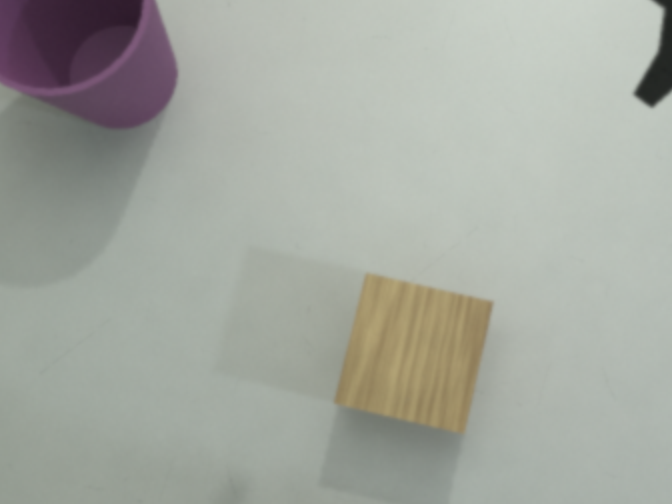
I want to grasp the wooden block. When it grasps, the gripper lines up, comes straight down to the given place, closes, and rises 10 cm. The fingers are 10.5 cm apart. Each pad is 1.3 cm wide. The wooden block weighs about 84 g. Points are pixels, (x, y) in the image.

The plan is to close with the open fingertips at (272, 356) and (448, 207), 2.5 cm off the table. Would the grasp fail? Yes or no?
Yes
